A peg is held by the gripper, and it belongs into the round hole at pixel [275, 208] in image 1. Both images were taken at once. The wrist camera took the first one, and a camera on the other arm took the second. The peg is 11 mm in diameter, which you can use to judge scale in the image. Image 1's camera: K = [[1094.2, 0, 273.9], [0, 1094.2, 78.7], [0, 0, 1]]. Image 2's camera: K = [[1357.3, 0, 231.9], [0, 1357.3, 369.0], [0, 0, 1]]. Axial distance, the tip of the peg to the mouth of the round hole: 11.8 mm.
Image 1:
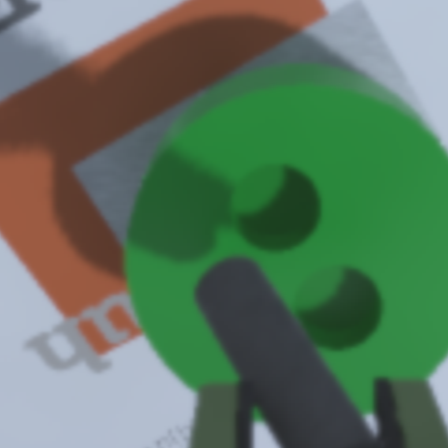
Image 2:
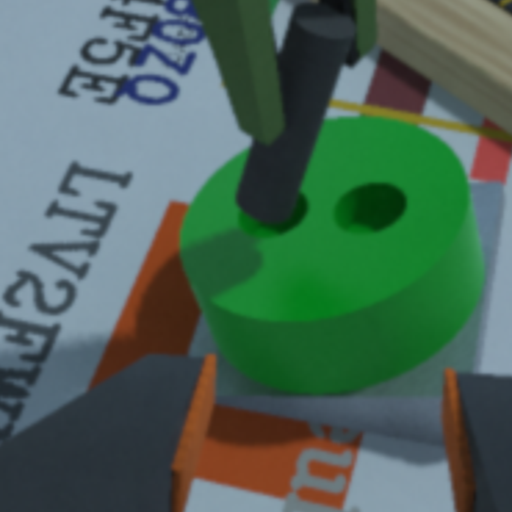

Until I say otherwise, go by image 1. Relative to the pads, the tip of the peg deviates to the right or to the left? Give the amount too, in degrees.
23° left
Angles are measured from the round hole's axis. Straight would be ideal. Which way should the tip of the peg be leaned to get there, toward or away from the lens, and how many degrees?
Away from the lens, 19°
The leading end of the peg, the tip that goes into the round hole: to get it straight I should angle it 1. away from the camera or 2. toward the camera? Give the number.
1
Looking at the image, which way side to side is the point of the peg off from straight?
Left
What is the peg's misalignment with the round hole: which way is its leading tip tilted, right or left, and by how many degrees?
Left, 23 degrees
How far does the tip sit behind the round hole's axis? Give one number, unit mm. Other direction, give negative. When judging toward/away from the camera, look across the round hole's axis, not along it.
+8.5
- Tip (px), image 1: (228, 286)
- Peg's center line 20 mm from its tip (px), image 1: (285, 376)
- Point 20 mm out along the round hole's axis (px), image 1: (278, 249)
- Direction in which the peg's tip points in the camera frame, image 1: [-0.41, -0.45, 0.79]
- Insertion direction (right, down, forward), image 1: [-0.02, -0.17, 0.98]
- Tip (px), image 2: (263, 203)
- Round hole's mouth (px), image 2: (272, 212)
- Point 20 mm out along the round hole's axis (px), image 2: (246, 132)
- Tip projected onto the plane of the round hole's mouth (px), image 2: (279, 249)
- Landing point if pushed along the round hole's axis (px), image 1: (230, 259)
